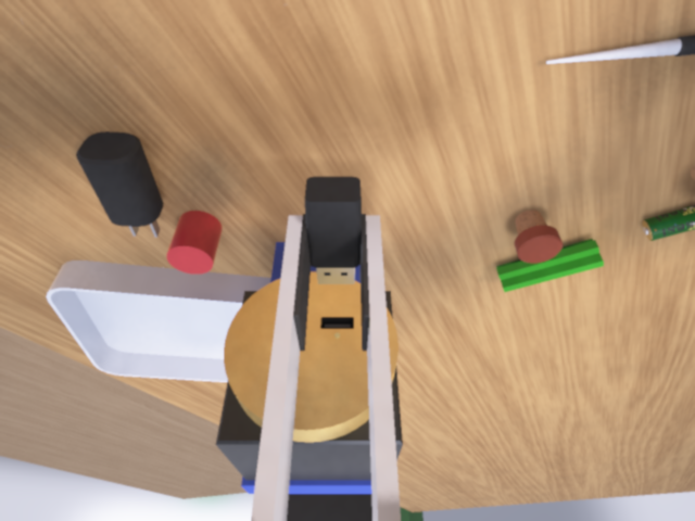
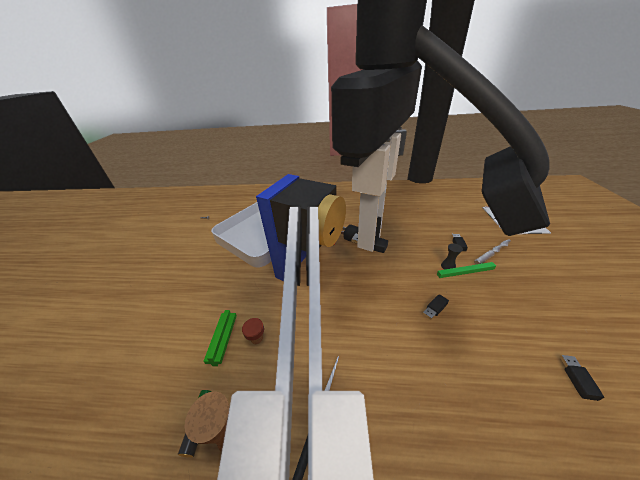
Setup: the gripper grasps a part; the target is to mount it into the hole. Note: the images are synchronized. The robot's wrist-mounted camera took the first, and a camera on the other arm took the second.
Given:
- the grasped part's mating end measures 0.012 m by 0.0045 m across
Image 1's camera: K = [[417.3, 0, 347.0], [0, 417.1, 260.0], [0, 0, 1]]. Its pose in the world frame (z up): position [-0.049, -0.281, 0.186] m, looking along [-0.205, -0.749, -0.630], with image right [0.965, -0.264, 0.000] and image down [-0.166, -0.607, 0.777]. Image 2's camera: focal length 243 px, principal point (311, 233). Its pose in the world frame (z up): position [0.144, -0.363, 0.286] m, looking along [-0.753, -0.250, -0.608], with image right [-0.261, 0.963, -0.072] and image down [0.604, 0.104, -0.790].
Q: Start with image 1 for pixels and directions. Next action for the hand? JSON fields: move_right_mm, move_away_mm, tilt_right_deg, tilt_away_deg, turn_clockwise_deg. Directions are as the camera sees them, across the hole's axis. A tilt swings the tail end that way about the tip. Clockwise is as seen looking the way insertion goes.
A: {"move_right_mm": -0.1, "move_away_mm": 0.1, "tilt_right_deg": 0, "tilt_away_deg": 0, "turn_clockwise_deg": 0}
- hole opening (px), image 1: (337, 322)
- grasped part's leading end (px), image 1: (336, 279)
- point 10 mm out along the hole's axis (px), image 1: (336, 308)
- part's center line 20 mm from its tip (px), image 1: (334, 238)
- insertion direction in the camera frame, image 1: [0.00, 0.63, 0.78]
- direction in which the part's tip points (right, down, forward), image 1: [0.00, 0.63, 0.78]
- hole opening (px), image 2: (332, 231)
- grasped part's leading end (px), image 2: (353, 237)
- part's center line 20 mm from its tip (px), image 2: (369, 242)
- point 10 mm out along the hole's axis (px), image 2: (339, 233)
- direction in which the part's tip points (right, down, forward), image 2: [-0.86, -0.26, 0.44]
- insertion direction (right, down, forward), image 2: [-0.86, -0.26, 0.44]
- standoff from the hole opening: 28.3 mm
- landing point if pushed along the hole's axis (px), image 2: (332, 231)
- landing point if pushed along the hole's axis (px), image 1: (337, 323)
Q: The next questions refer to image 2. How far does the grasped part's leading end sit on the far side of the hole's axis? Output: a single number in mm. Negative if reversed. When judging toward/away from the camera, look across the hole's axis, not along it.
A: -0.2
